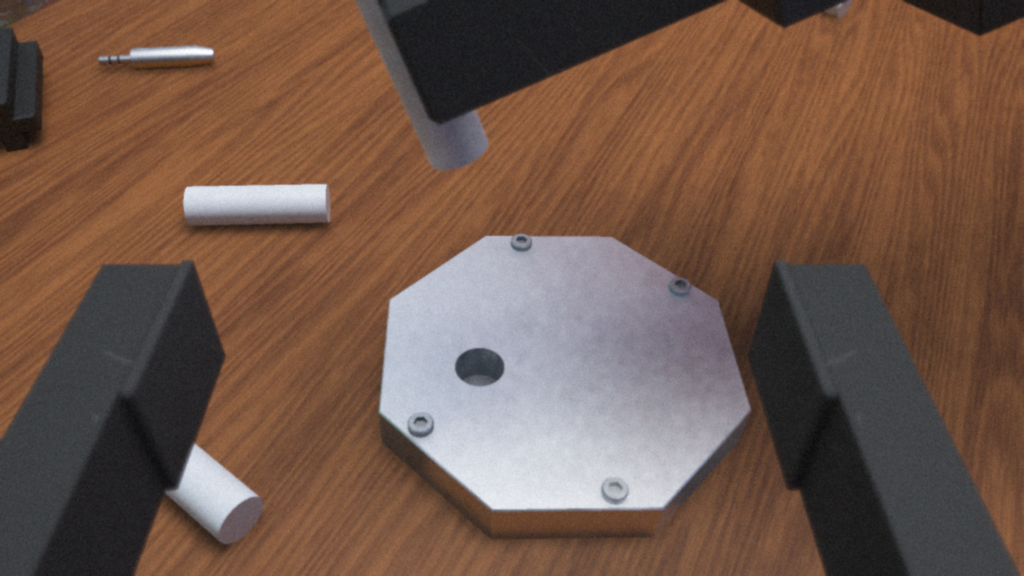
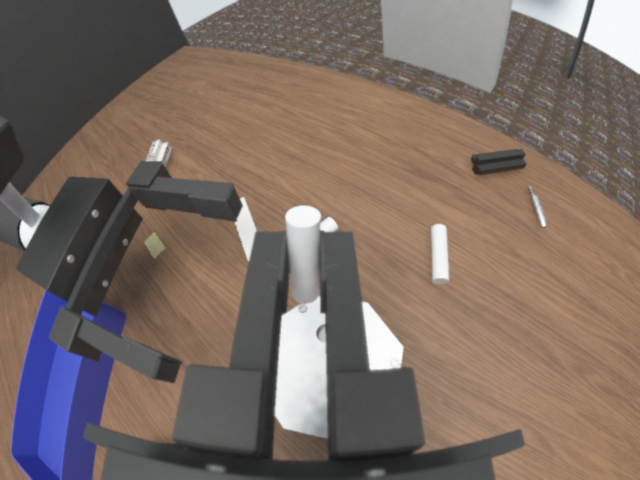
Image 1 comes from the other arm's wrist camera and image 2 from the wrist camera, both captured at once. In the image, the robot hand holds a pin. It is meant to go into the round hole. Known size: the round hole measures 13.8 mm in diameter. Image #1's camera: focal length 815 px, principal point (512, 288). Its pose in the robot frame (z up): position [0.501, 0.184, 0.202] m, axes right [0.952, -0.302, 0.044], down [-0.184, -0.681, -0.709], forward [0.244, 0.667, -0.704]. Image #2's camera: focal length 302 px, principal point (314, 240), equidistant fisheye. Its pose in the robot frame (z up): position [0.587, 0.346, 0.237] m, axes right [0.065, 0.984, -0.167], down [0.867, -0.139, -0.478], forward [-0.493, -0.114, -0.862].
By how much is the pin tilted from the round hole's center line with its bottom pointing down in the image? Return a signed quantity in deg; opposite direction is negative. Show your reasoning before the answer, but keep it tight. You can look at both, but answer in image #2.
Bottom at (305, 292)
30 mm back along its center line: (304, 247)
If it were straight, that would be at (290, 268)
The difference has a component of 21.9 px up in the image
At about 2.22 px/mm, that's 21.9 / 2.22 = 9.9 mm
Its upper end leans asin(9.9 / 30) = 19° that way, so its bottom points down in the image
Answer: 19
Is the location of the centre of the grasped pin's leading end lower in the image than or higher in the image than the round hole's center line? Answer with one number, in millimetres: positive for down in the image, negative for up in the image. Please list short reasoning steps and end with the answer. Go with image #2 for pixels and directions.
Bottom at (305, 292), round hole at (325, 333)
Gap along the axis ≈ 72.5 mm
Pushed straight in, it lands at (325, 325)
Its miss has a component of 7.8 px up in the image
Scale that way ≈ 1.37 px/mm
Offset = 7.8 / 1.37 = 5.7 mm
Answer: -5.7
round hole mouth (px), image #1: (479, 366)
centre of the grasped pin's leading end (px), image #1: (459, 151)
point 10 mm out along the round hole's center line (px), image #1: (480, 342)
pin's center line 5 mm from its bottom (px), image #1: (450, 131)
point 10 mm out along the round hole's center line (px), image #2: (323, 330)
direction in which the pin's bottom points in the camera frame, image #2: [0.00, 0.75, 0.67]
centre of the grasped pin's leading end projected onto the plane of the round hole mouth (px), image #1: (459, 370)
